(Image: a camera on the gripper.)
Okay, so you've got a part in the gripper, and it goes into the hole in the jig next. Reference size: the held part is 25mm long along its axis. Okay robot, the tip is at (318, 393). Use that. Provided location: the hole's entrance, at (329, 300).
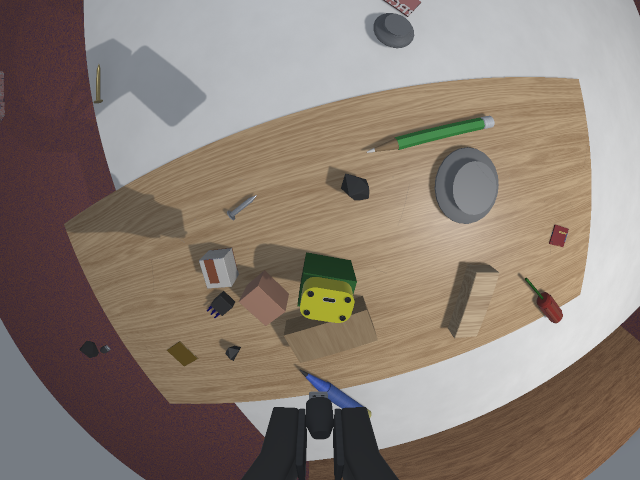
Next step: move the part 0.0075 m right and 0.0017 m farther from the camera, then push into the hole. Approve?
Not yet. Tilt the part's tail end 3 deg left and 10 deg farther from the camera, pivoting on its tip. Roll it 11 deg clockwise, as seen from its tail end. Then make that move, and push it straight in.

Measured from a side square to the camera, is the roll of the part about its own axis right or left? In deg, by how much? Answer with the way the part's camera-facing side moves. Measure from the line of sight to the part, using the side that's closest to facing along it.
right, 2 deg

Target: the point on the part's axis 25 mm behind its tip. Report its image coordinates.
(320, 434)

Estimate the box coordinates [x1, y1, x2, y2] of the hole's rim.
[323, 297, 335, 302]

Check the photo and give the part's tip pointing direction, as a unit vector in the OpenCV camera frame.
[-0.04, -0.15, 0.99]

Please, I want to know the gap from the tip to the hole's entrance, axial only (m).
0.0833 m

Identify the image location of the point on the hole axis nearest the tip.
(335, 394)

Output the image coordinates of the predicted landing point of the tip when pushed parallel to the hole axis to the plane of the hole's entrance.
(318, 298)

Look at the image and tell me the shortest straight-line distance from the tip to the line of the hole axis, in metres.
0.0076 m
